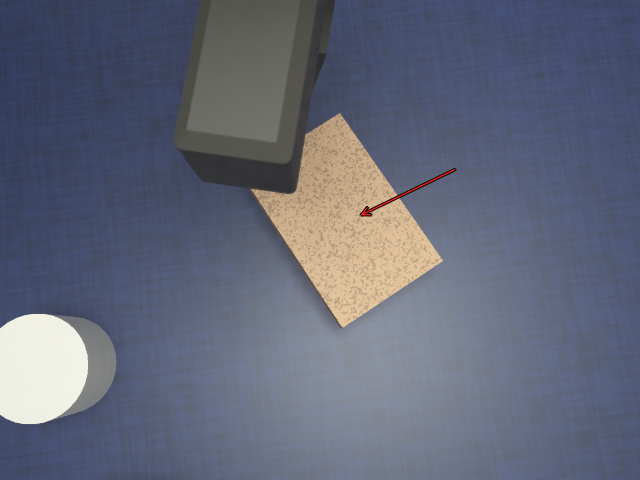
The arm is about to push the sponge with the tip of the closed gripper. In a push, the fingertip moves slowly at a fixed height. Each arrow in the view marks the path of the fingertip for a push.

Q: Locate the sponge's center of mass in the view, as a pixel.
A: (340, 222)
